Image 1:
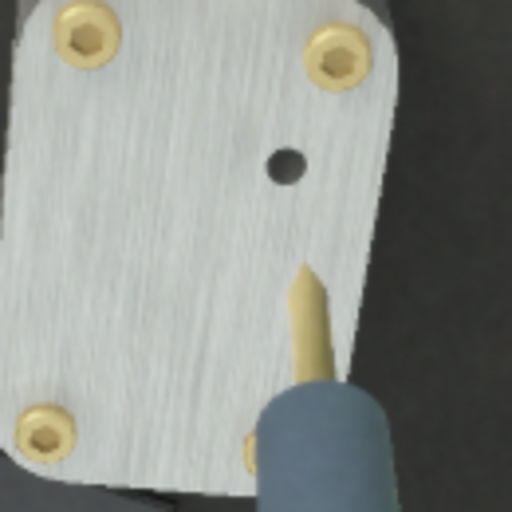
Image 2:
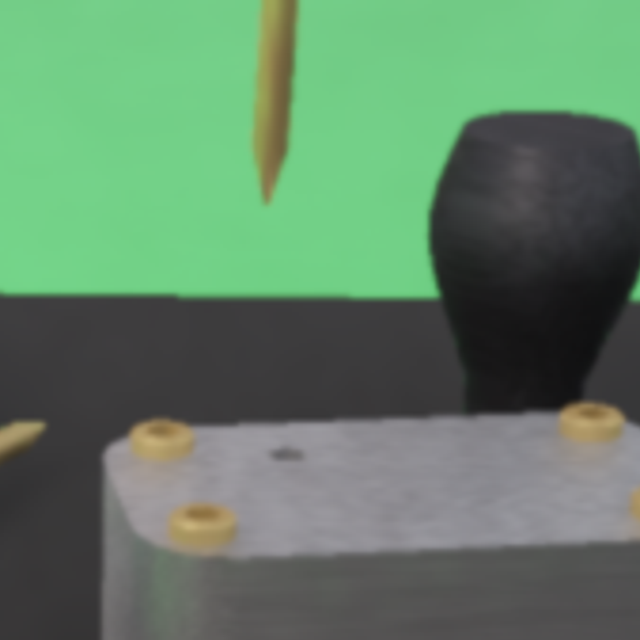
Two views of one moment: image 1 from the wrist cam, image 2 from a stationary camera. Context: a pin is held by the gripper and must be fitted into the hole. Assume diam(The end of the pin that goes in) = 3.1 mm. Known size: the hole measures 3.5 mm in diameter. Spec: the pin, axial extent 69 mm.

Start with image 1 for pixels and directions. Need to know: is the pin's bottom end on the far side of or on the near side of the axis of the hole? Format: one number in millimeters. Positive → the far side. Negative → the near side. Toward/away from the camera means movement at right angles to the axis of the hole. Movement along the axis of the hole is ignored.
-2.8
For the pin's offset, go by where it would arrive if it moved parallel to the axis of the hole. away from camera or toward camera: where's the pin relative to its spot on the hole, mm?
toward camera, 2.8 mm
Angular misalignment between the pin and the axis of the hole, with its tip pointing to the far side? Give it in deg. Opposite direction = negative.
-1
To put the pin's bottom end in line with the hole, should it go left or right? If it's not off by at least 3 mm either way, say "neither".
neither
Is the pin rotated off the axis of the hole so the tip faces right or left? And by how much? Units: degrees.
1 degree right
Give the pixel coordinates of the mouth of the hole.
(286, 166)
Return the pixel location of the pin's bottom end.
(304, 264)
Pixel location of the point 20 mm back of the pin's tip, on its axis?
(318, 407)
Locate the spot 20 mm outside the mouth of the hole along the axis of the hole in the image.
(299, 285)
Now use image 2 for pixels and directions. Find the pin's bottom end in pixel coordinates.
(266, 205)
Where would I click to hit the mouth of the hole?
(287, 455)
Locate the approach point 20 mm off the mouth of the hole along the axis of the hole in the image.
(298, 223)
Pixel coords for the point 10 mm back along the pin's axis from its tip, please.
(275, 79)
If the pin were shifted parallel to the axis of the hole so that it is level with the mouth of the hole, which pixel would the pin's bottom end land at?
(255, 456)
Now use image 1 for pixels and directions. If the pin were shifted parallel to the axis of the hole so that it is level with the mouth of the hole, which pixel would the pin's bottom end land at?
(289, 136)
